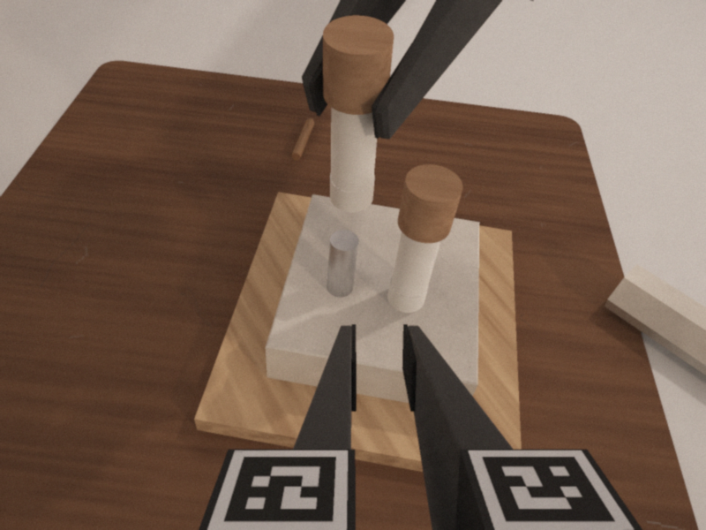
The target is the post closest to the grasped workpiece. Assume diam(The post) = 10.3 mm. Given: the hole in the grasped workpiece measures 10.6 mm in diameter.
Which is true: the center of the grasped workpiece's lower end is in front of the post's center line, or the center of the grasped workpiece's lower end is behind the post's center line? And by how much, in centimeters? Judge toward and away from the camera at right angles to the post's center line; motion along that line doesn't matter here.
behind, 0.24 cm

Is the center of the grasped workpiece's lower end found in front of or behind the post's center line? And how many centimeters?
behind, 0.24 cm

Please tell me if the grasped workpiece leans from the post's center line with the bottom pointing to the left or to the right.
right

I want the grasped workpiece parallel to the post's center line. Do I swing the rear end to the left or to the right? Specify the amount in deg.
right, 3 degrees

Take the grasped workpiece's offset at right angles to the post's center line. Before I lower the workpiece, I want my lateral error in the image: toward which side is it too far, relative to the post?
The right.

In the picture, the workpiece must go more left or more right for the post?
More left

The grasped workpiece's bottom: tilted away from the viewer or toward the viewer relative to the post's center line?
away

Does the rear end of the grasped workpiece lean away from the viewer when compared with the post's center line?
no

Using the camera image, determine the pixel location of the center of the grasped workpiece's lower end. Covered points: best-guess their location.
[351, 197]

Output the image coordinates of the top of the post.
[344, 240]

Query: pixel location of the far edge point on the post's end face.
[345, 230]

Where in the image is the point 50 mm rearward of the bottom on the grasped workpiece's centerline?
[357, 64]

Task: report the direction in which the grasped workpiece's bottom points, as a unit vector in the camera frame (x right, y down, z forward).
[-0.03, 0.61, 0.79]

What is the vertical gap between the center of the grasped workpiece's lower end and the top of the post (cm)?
1.85 cm

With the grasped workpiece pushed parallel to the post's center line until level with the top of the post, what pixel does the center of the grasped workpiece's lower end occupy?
[347, 235]

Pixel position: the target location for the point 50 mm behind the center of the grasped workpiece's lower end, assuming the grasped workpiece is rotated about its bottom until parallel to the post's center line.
[366, 58]
